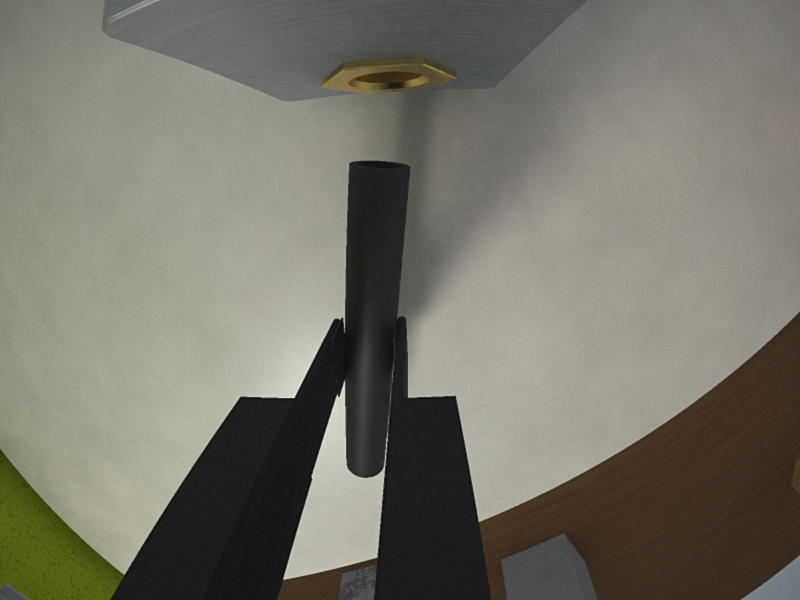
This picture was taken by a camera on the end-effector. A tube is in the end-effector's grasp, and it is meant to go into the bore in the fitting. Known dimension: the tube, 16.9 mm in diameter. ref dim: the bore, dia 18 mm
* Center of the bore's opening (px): x=388, y=81
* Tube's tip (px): x=379, y=164
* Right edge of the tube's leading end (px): x=410, y=166
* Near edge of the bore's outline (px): x=388, y=73
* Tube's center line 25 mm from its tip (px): x=374, y=248
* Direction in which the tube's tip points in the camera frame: [0.08, -0.87, -0.48]
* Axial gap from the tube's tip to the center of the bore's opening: 22.5 mm
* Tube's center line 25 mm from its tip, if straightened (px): x=384, y=252
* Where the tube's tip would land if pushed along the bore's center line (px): x=375, y=85
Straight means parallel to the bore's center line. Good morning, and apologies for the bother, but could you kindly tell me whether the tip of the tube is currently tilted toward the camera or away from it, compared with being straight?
Toward
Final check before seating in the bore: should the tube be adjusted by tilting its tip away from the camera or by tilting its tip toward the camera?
It should be adjusted by tilting its tip 9° away from the camera.
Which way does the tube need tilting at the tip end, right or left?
Left
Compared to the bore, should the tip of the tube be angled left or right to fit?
Left.
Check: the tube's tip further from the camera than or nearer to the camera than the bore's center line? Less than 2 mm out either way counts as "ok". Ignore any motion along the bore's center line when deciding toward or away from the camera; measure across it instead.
Further
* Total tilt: 11°
